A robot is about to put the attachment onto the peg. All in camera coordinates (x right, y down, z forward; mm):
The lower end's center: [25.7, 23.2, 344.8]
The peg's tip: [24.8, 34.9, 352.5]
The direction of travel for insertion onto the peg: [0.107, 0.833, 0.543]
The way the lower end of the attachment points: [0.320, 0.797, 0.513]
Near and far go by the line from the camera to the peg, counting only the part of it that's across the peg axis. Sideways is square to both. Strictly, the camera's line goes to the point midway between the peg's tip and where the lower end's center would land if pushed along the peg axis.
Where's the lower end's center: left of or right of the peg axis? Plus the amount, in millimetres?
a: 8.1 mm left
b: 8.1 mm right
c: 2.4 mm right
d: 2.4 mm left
c

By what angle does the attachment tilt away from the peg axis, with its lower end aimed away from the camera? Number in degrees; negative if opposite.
0

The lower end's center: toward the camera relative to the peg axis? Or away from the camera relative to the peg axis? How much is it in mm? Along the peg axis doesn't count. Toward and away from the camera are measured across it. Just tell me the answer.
toward, 0.1 mm

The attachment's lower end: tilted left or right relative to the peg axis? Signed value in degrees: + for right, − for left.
13
